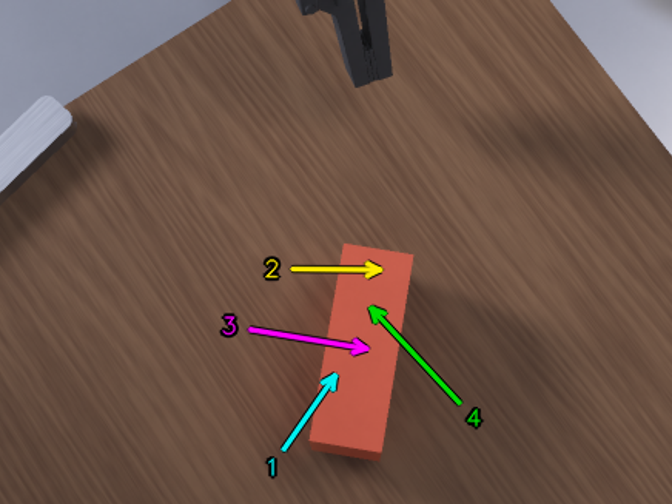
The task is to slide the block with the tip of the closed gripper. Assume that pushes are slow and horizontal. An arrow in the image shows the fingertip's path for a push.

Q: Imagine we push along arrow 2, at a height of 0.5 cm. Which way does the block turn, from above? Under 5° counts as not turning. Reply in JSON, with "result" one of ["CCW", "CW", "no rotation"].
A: {"result": "CW"}
